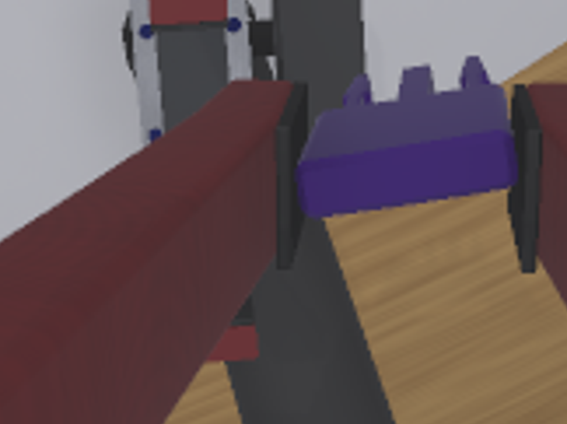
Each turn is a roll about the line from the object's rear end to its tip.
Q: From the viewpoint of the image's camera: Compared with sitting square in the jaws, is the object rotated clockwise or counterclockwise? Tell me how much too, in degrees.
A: 11° counterclockwise

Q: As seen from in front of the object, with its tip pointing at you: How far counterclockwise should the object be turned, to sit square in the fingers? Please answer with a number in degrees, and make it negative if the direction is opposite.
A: +11
